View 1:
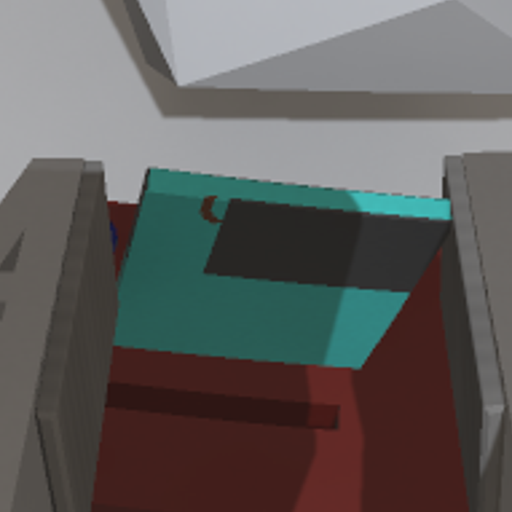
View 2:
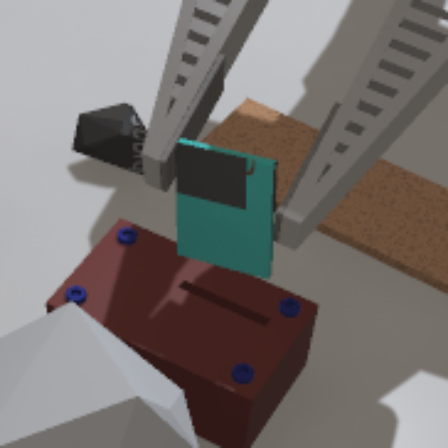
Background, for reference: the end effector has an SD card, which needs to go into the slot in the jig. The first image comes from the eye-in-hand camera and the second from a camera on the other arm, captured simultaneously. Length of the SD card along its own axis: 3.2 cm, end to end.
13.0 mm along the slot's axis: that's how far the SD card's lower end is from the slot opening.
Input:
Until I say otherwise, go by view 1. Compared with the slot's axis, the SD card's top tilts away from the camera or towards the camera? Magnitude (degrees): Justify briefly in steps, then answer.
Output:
Leading end at (233, 348)
30 mm back along its center line: (298, 207)
If it were straight, that would be at (252, 169)
The difference has a component of 30.0 px towards the camera
At about 10.59 px/mm, that's 30.0 / 10.59 = 2.8 mm
Its top leans asin(2.8 / 30) = 5° that way, so its leading end points away from the camera
Answer: towards, 5°

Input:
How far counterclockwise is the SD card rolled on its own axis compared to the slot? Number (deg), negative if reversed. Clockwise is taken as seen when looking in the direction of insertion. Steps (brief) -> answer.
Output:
Across its leading end, its midline runs from (105, 334) to (359, 359)
Matched to the slot, that would run from (106, 327) to (359, 366)
So it's rolled about 4° counterclockwise
Answer: 4

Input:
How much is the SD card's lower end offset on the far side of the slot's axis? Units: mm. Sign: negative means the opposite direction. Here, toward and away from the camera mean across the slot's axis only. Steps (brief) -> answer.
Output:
View 1: leading end at (233, 348), slot at (215, 406)
View 2: leading end at (223, 264), slot at (224, 303)
Let g be the gap along the axis, d the offset away from view 1's camera, and s the offset to the right in view 1
s ≈ 1.2 mm
In view 1 it looks 5.7 mm out along the axis: 0.43 g + 0.9 d - 0.01 s = 5.7
In view 2 it looks 9.1 mm out along the axis: 0.67 g - 0.68 d + 0.3 s = 9.1
Solving: g = 13.1 mm, d = 0.1 mm
Answer: 0.1

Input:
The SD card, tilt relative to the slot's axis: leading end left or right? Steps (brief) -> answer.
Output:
Leading end at (233, 348)
30 mm back along its center line: (298, 207)
If it were straight, that would be at (252, 169)
The difference has a component of 49.3 px right
At about 12.97 px/mm, that's 49.3 / 12.97 = 3.8 mm
Its top leans asin(3.8 / 30) = 7° that way, so its leading end points left
Answer: left
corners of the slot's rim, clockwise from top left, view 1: (93, 379), (339, 405), (338, 430), (90, 404)
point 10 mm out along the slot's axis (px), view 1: (219, 361)
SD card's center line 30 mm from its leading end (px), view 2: (225, 158)
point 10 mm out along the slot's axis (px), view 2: (227, 275)
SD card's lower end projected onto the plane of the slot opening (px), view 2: (219, 301)
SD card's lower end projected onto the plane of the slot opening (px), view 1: (227, 407)

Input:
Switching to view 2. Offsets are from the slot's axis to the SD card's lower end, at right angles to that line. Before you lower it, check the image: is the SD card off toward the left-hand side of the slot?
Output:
Yes
